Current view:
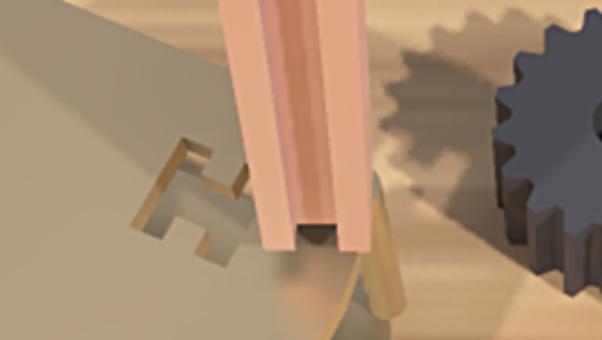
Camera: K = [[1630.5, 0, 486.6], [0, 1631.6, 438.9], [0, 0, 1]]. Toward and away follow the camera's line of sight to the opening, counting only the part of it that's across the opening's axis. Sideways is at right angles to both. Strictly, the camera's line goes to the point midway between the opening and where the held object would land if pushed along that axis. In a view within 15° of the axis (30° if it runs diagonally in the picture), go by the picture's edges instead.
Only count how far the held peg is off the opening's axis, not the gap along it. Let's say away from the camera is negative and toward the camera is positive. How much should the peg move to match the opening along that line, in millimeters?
-7.0 mm
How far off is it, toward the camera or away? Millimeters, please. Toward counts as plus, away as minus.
+7.0 mm
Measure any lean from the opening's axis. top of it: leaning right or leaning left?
right
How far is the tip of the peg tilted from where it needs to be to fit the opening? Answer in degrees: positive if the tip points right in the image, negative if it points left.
-5°
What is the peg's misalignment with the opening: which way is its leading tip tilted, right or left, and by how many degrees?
Left, 5 degrees
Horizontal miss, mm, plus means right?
11.5 mm
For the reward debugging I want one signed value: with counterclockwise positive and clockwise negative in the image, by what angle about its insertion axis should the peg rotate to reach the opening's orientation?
-26°
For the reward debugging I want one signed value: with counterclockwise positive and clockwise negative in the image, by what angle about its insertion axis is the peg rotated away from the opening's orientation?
26°
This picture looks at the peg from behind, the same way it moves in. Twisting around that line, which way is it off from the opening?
Counterclockwise.
